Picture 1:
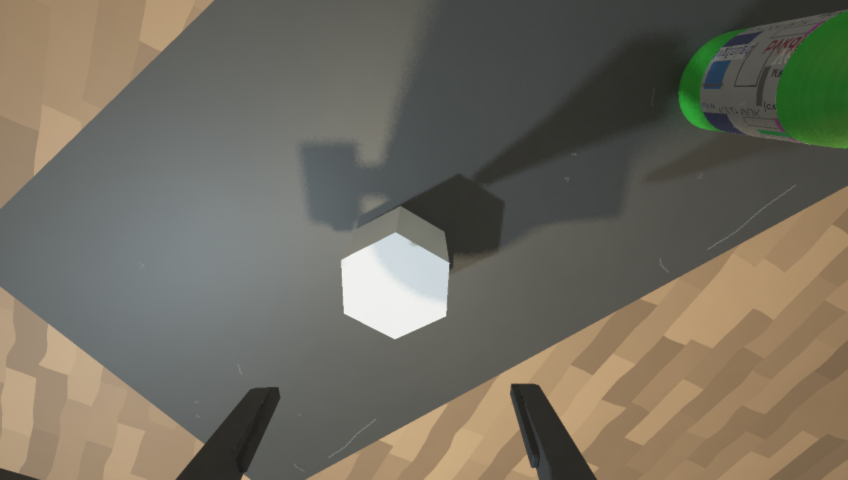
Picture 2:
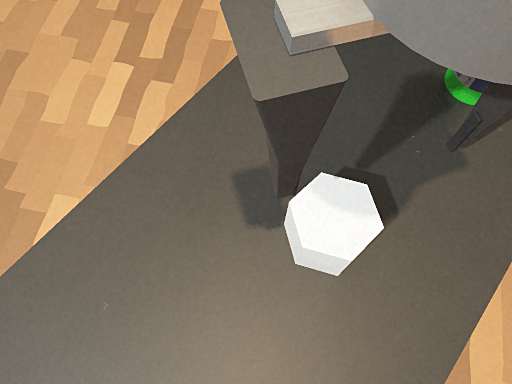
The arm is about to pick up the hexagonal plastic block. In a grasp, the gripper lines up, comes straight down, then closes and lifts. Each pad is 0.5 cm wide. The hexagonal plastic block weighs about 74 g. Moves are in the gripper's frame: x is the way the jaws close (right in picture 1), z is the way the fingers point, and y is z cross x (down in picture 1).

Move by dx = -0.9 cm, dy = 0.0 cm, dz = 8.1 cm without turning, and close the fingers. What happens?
It's held firmly, and lifts cleanly.

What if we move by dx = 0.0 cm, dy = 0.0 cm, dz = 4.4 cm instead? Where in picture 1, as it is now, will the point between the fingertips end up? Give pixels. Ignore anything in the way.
(401, 312)

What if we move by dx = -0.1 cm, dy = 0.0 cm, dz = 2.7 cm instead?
(397, 337)

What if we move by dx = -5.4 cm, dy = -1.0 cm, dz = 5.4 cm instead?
(279, 282)

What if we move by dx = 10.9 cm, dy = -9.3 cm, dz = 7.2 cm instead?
(667, 73)

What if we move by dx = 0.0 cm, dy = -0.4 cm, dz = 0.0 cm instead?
(394, 379)

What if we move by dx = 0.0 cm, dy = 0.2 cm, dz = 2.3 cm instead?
(399, 346)

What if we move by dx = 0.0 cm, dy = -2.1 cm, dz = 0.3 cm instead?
(392, 330)

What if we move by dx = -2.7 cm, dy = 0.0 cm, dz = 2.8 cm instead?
(331, 337)
